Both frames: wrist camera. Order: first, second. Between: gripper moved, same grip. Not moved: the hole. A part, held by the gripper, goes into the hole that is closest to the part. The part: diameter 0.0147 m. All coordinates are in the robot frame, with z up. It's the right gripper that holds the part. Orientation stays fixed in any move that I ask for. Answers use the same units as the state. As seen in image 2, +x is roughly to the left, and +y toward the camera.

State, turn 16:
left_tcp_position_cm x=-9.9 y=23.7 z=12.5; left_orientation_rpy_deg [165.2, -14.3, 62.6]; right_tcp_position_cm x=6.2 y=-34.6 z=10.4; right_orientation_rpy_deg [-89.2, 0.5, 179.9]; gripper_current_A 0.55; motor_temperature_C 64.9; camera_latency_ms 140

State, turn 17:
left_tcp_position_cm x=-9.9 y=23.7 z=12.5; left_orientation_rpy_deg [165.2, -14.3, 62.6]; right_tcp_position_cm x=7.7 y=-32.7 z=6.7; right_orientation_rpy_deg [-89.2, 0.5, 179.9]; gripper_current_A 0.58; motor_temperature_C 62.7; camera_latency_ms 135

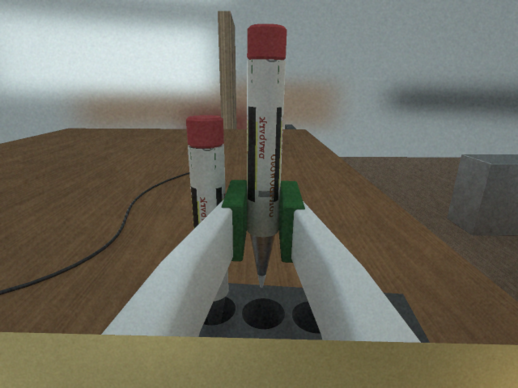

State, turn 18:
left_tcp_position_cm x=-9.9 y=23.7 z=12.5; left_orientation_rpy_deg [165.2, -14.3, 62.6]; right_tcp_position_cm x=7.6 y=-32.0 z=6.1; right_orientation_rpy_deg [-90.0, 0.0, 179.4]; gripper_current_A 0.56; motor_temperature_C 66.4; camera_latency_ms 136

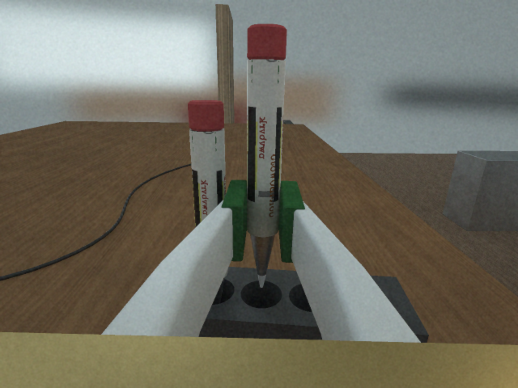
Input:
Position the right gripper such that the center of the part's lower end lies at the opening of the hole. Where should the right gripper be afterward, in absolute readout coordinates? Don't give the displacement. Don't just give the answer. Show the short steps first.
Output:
Now at x=7.6 y=-32.0 z=6.1
Move by x=0.0 y=-0.2 z=-0.6
x: 7.6 + 0.0 = 7.6
y: -32.0 - 0.2 = -32.2
z: 6.1 - 0.6 = 5.5
=> x=7.6 y=-32.2 z=5.5
